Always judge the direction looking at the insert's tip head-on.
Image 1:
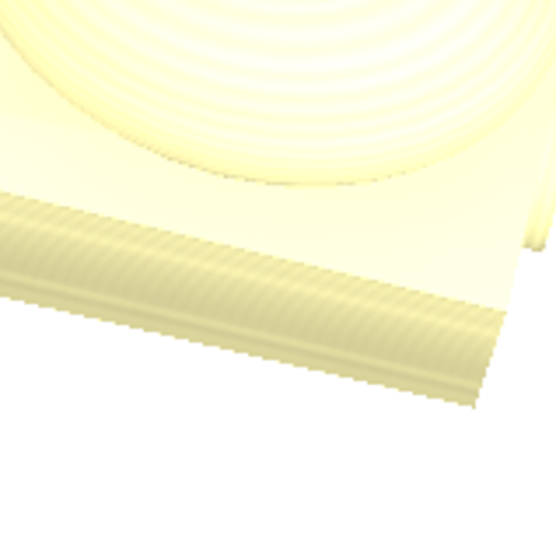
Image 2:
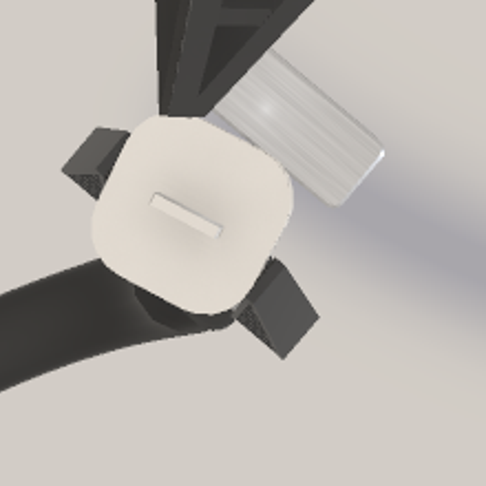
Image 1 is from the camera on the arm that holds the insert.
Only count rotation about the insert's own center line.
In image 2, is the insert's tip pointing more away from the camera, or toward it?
toward
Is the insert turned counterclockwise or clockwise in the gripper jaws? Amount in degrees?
12° counterclockwise
